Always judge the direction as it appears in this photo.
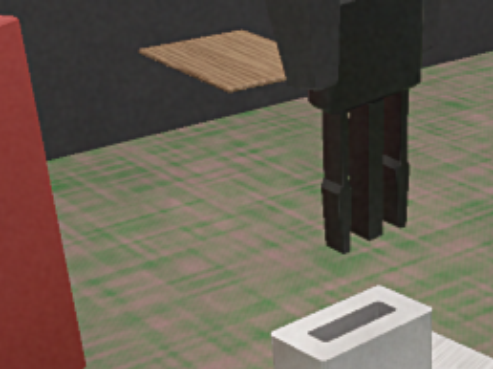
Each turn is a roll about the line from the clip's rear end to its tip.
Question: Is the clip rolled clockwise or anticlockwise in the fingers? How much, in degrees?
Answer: 10° clockwise
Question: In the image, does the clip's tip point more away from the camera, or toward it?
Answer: away
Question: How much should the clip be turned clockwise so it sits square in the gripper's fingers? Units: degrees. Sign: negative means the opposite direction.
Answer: -10
